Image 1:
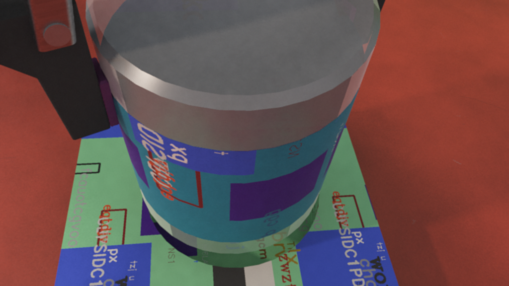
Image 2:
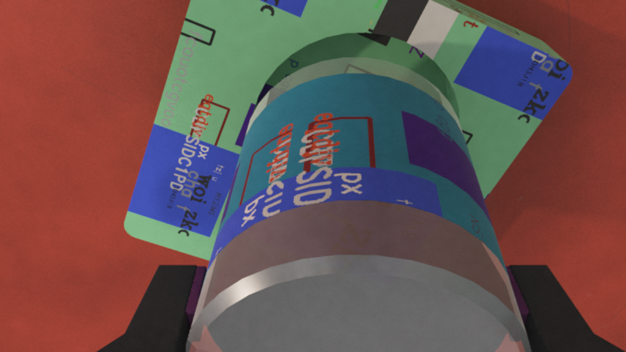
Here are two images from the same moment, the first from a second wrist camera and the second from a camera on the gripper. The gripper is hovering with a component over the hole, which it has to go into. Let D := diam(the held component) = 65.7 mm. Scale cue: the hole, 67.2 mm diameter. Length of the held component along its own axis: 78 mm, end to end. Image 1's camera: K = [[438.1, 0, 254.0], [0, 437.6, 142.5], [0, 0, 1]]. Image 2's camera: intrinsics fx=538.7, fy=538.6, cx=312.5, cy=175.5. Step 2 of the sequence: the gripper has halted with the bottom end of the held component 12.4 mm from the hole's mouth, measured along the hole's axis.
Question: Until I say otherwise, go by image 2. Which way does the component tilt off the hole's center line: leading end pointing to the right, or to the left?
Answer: Right
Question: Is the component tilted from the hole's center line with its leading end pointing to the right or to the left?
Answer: Right
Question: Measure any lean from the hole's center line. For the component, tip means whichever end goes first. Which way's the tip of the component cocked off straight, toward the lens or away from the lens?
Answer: Toward
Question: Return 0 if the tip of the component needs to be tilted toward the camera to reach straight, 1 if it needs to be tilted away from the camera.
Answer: 1
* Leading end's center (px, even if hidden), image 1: [231, 169]
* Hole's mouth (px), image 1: [233, 186]
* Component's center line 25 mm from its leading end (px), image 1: [232, 129]
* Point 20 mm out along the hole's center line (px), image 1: [235, 154]
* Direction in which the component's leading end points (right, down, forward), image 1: [-0.06, 0.57, 0.82]
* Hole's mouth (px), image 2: [355, 134]
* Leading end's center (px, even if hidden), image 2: [352, 154]
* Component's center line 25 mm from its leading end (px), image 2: [353, 207]
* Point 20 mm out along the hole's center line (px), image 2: [359, 166]
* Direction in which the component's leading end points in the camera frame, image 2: [0.05, -0.60, 0.80]
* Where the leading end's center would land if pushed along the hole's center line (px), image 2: [350, 135]
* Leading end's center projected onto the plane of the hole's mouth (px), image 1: [230, 188]
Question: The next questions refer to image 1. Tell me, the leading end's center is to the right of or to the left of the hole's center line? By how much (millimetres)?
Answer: 1.3 mm left
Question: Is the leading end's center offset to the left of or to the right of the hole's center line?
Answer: Left
